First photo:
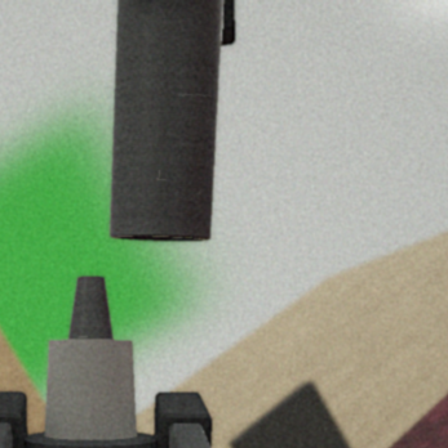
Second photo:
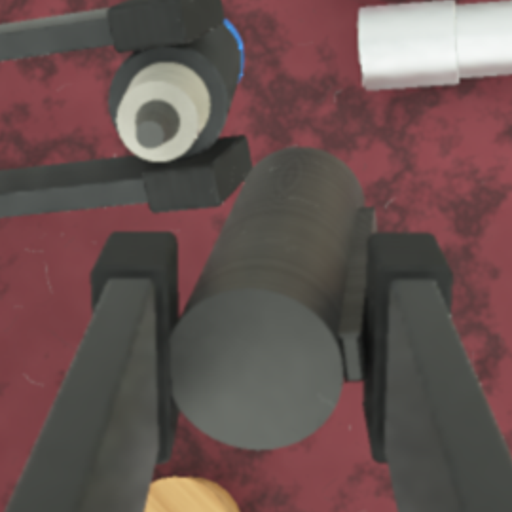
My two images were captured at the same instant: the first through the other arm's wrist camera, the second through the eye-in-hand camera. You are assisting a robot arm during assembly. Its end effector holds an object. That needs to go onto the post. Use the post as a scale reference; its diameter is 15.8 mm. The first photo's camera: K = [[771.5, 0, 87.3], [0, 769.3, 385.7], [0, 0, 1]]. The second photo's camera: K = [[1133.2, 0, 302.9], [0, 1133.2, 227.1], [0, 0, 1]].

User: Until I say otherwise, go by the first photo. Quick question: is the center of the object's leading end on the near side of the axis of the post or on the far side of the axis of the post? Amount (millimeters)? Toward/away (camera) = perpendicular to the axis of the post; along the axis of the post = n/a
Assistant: Far side, 24.0 mm
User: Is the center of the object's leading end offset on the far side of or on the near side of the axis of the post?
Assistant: Far side
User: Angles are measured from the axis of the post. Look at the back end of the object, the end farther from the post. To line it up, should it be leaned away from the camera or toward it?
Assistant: Away
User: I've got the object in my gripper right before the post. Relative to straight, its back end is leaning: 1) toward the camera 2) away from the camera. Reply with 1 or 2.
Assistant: 1
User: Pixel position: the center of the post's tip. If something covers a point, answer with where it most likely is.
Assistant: (91, 276)
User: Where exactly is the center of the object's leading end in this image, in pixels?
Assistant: (159, 239)
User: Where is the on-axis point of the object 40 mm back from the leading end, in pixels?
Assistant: (168, 27)
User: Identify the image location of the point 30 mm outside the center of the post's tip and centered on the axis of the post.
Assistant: (91, 97)
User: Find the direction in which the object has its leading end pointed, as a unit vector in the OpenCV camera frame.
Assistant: [-0.03, 0.99, 0.13]
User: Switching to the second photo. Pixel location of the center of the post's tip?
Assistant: (149, 135)
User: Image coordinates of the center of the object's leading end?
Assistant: (302, 207)
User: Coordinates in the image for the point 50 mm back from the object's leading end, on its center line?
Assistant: (262, 342)
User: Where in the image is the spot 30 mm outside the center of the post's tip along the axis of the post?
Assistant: (122, 181)
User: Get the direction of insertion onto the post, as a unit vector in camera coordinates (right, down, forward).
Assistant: [0.00, -0.30, 0.96]
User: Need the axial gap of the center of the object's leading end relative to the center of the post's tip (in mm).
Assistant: 10.0 mm
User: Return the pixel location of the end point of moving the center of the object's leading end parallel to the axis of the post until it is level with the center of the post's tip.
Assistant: (302, 190)
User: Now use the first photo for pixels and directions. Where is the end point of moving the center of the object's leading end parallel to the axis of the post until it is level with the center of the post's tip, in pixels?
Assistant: (159, 289)
